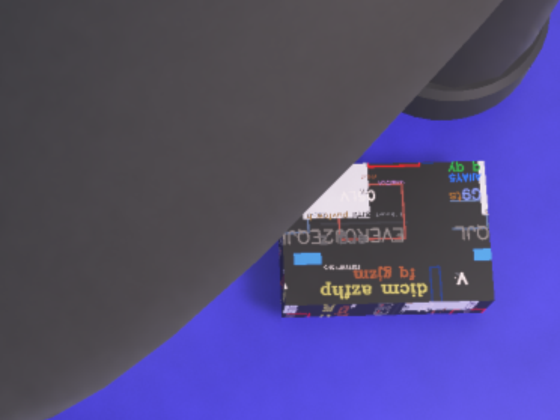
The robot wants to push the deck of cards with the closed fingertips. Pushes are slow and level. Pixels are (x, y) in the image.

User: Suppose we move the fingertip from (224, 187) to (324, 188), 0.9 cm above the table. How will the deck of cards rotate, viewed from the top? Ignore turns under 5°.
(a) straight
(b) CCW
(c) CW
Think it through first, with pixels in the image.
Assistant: In the image, it goes mostly right.
The center of mass is at (381, 239).
The push's line passes above the center of mass.
Pushing right, above the center of mass, turns it clockwise.
Answer: c
